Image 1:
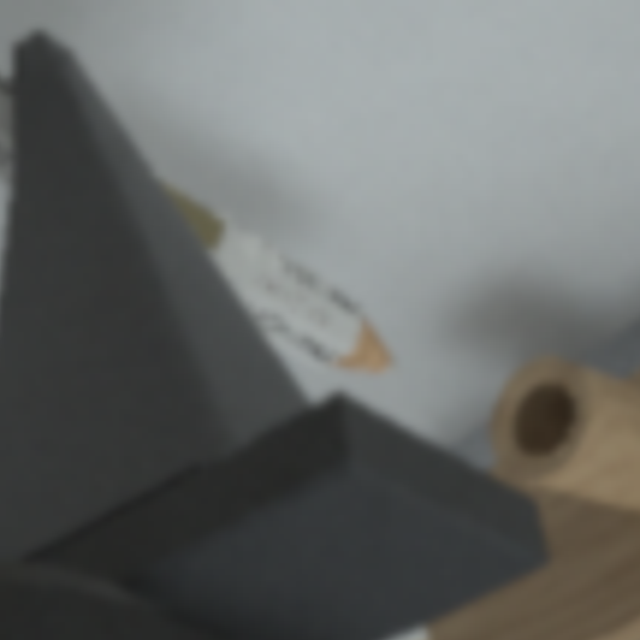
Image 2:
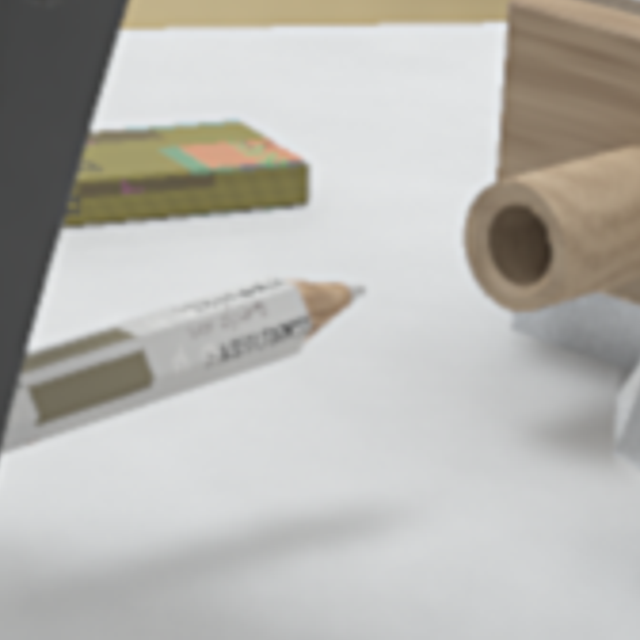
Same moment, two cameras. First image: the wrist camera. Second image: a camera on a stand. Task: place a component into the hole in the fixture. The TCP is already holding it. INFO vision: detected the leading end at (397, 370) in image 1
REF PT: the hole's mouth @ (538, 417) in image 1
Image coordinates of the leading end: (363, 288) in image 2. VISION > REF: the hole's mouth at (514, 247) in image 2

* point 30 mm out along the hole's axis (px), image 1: (401, 371)
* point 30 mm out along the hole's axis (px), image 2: (367, 288)
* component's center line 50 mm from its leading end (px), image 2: (57, 388)
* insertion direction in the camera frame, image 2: [0.61, -0.26, 0.75]
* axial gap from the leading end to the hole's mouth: 30.8 mm
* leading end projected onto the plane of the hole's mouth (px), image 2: (514, 246)
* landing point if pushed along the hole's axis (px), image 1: (538, 418)
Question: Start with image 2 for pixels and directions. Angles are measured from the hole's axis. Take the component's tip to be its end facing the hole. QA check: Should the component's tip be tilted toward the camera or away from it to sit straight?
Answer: The tip should be tilted 8° away from the camera.
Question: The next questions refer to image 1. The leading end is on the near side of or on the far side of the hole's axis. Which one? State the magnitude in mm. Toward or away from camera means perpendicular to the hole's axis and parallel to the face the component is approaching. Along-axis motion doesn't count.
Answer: near side, 0.1 mm
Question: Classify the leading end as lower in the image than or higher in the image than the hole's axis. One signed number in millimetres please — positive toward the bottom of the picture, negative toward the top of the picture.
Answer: 0.1
